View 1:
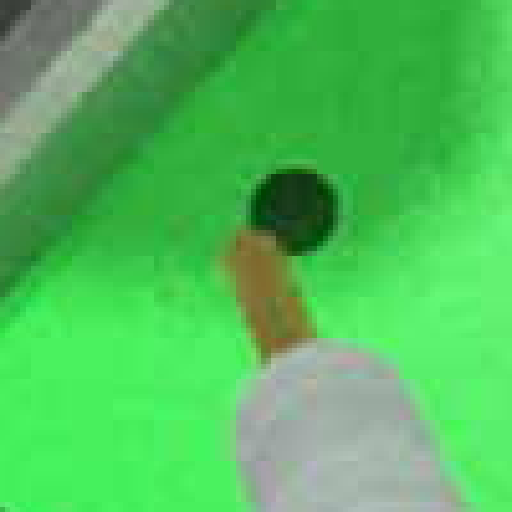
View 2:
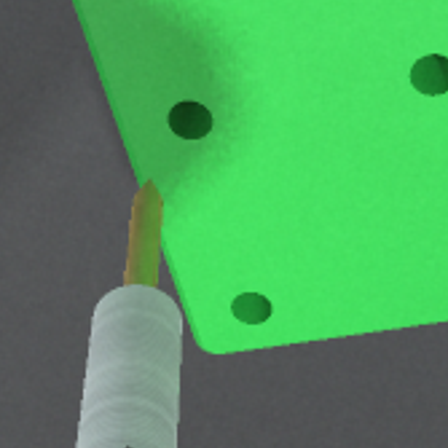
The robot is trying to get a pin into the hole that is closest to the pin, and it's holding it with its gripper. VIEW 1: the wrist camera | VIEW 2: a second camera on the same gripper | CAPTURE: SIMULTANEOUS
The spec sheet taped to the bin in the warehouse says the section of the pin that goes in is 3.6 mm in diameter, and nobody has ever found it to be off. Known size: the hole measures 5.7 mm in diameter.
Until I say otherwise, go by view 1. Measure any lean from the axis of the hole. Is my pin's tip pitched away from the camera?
No.

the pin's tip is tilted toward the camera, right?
yes

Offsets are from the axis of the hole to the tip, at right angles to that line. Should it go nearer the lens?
No

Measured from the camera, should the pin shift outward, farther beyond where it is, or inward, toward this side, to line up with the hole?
Outward

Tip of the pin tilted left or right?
Left
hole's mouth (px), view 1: [293, 212]
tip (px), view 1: [241, 231]
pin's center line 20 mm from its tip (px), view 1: [290, 351]
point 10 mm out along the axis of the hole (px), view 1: [295, 261]
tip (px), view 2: [149, 180]
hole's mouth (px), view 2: [190, 120]
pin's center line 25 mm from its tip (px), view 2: [140, 292]
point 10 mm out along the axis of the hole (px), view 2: [181, 165]
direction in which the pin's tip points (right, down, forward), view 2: [0.01, -0.60, 0.80]
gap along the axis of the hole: 11.3 mm
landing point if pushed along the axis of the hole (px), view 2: [161, 129]
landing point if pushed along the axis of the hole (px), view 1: [241, 178]

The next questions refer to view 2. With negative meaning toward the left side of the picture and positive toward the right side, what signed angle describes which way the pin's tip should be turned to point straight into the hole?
+4°

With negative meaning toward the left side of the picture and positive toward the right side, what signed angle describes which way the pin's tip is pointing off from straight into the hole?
-4°
